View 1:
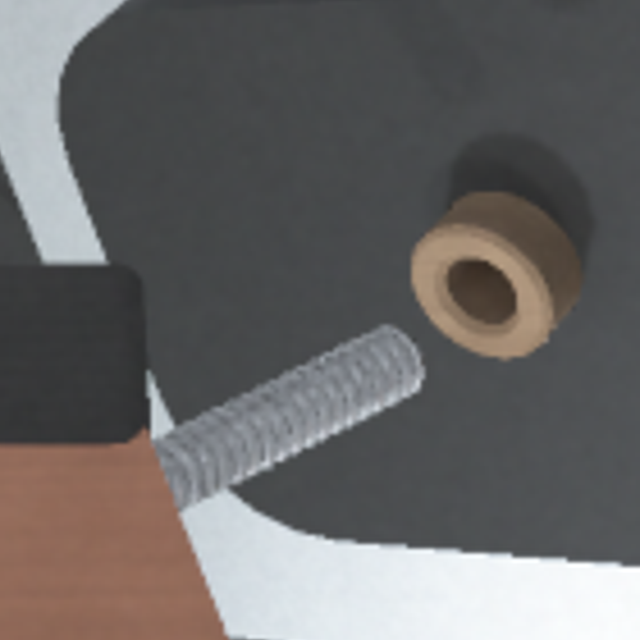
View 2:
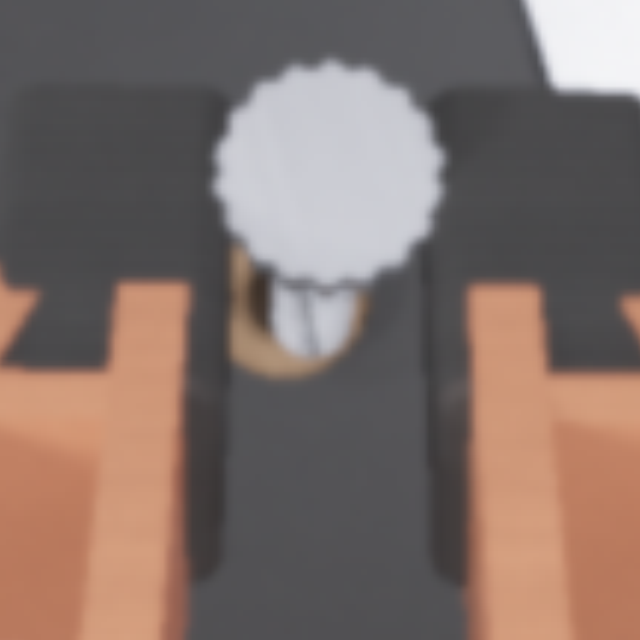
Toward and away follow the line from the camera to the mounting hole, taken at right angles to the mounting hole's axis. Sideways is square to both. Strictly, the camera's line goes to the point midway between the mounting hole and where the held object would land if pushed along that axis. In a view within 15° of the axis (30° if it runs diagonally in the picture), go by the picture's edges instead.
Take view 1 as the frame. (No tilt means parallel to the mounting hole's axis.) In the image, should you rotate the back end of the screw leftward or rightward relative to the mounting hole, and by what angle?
Rightward, 17°
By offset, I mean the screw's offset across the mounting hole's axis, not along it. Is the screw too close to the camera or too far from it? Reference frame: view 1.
Too close
